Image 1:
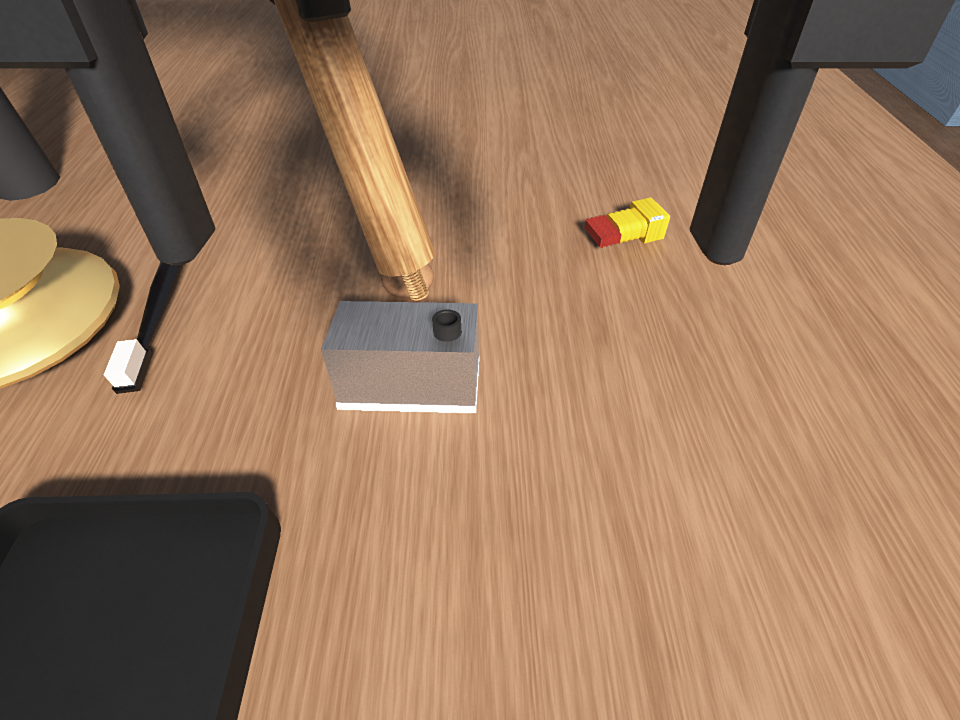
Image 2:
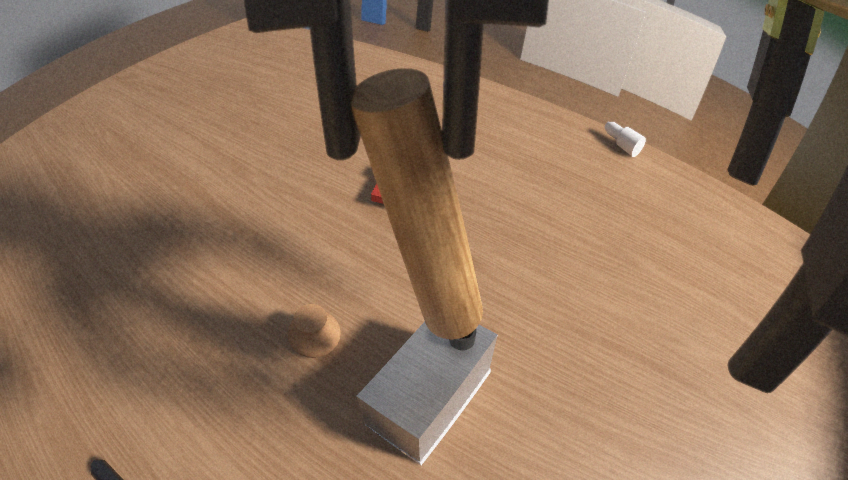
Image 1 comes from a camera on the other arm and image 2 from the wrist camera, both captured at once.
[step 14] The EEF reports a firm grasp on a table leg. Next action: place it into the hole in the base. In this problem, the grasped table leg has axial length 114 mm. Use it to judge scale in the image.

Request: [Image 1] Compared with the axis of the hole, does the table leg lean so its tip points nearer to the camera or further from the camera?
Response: Nearer

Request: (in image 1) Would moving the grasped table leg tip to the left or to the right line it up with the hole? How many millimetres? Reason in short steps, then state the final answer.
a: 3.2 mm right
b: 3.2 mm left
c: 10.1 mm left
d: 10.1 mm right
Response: Tip at (419, 295), hole at (446, 318)
Gap along the axis ≈ 13.7 mm
Pushed straight in, it lands at (422, 321)
Its miss has a component of 24.0 px to the left
Scale that way ≈ 2.38 px/mm
Offset = 24.0 / 2.38 = 10.1 mm
Answer: d

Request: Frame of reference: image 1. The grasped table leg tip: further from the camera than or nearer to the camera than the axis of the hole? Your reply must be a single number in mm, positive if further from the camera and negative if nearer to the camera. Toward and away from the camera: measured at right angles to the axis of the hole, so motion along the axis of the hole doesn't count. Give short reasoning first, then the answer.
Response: Image 1: tip at (419, 295), hole at (446, 318)
Image 2: tip at (458, 330), hole at (463, 330)
Let g be the gap along the axis, d the offset away from image 1's camera, and s the offset to the right in image 1
s ≈ -10.1 mm
In image 1 it looks 9.9 mm out along the axis: 0.78 g + 0.62 d + 0.02 s = 9.9
In image 2 it looks -2.1 mm across the axis (right is positive): -0.96 d + 0.3 s = -2.1
Solving: g = 13.7 mm, d = -1.0 mm
Answer: -1.0
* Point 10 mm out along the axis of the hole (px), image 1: (445, 299)
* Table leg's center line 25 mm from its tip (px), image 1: (398, 239)
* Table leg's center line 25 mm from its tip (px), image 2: (450, 301)
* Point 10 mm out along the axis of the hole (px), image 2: (464, 317)
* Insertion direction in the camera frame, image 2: [0.01, 0.74, 0.67]
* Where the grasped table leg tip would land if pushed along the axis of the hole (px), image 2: (456, 347)

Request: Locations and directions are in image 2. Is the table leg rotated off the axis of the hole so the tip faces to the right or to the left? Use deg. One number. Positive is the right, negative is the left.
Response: 9

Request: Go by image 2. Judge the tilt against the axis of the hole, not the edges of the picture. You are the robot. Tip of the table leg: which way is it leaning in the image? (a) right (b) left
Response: a
